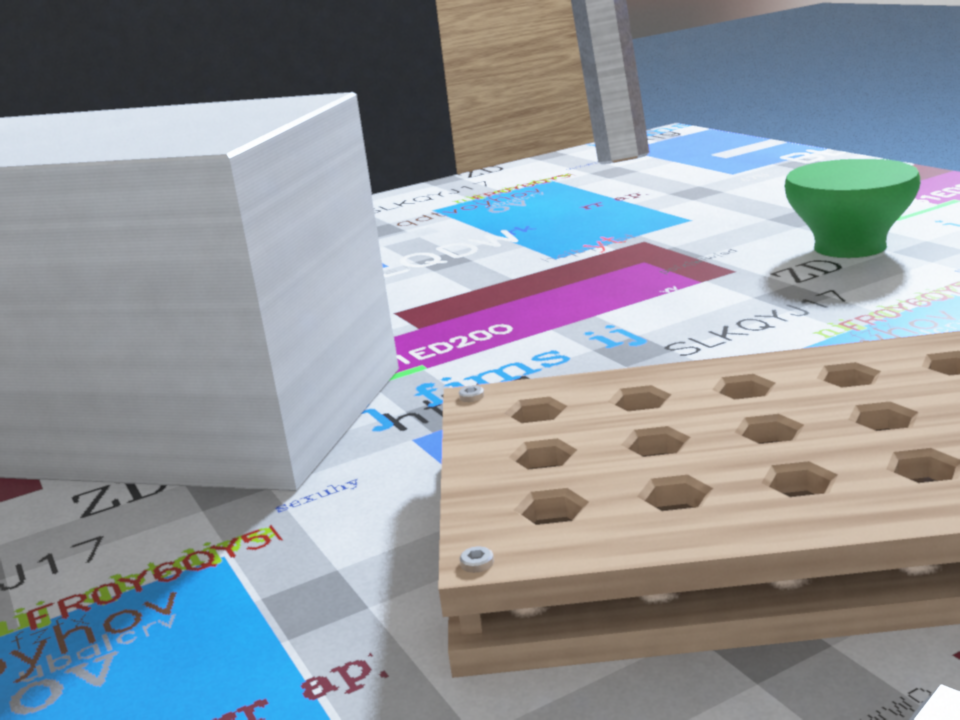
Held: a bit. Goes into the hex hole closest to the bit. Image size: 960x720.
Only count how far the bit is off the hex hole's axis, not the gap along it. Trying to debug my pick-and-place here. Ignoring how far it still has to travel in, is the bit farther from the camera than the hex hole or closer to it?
Closer

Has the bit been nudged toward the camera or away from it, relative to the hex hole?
Toward it

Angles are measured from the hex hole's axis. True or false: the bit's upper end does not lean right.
true

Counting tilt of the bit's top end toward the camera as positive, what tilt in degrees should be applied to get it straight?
10.2°

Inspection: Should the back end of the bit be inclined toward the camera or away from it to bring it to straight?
The back end should be inclined 10.2° toward the camera.

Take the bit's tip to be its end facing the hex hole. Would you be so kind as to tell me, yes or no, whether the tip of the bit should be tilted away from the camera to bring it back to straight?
Yes
